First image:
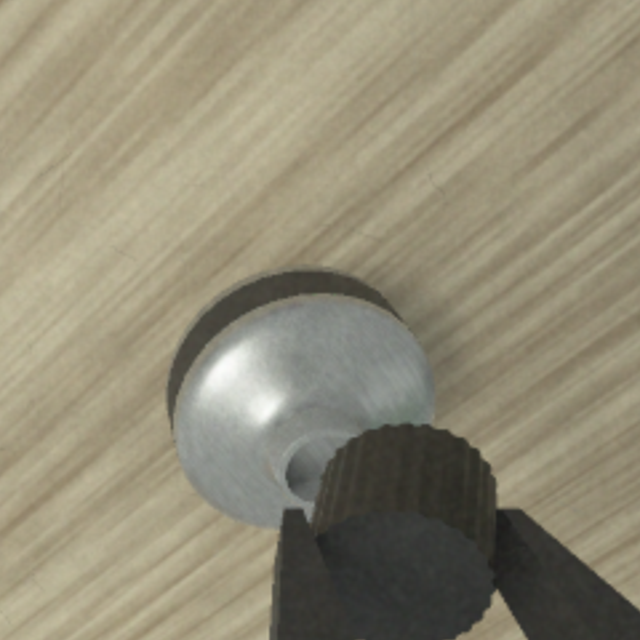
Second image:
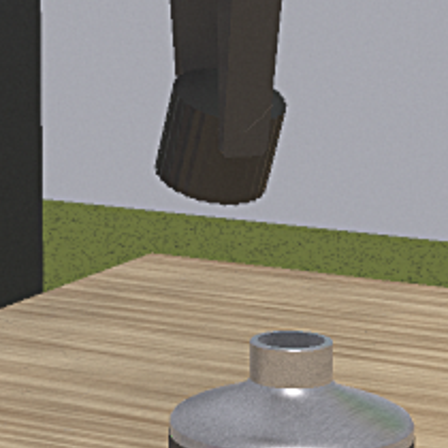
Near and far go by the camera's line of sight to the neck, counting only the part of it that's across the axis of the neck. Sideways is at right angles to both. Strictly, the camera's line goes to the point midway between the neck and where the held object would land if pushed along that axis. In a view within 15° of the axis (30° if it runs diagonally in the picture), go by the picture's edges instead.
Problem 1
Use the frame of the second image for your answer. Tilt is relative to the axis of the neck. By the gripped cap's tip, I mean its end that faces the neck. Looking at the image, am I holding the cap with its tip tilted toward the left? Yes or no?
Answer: Yes
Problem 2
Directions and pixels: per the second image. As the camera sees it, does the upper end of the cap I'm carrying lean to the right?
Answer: Yes
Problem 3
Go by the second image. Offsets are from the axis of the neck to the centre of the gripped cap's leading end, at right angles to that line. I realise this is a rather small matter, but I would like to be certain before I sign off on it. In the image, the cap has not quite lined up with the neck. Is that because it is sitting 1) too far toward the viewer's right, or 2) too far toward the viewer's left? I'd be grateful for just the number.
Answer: 2
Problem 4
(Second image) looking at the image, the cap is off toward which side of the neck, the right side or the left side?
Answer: the left side
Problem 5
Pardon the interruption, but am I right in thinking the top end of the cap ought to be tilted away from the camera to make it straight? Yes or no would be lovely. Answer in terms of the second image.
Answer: Yes
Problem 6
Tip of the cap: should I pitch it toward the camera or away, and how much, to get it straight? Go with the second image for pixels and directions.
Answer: Toward, 17°
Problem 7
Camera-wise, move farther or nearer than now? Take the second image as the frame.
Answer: Farther
